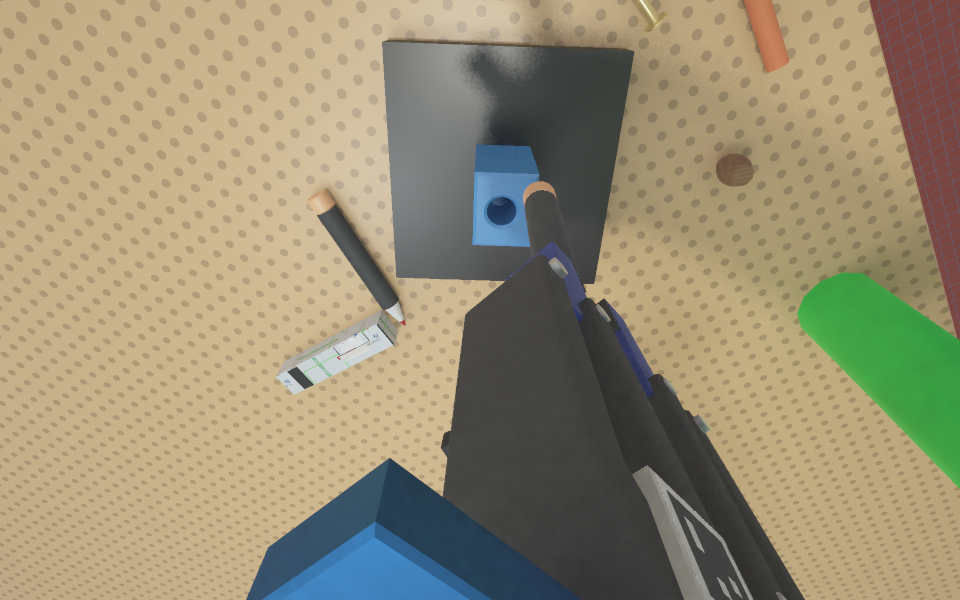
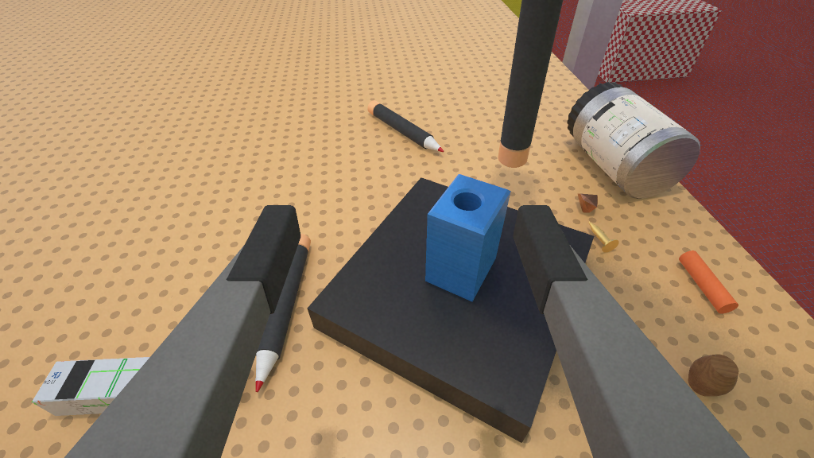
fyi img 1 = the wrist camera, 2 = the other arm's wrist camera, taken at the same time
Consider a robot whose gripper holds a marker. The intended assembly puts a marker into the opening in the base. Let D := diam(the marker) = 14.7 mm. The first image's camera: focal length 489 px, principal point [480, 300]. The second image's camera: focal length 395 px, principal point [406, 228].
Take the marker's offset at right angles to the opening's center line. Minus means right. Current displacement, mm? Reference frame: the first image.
-18.9 mm
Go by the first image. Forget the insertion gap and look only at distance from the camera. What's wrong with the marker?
Too close to the camera.
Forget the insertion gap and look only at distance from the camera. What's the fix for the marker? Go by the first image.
Move it away from the camera.
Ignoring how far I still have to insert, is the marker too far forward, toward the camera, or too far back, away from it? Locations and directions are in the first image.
It's too far forward.
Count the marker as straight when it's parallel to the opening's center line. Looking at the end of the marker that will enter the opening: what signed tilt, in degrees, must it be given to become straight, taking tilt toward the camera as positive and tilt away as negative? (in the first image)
-3°
